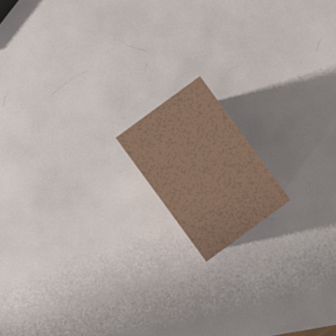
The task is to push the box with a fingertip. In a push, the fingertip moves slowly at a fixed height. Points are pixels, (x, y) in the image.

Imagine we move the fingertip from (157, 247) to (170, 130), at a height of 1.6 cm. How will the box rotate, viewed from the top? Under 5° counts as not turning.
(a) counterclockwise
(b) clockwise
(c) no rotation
b
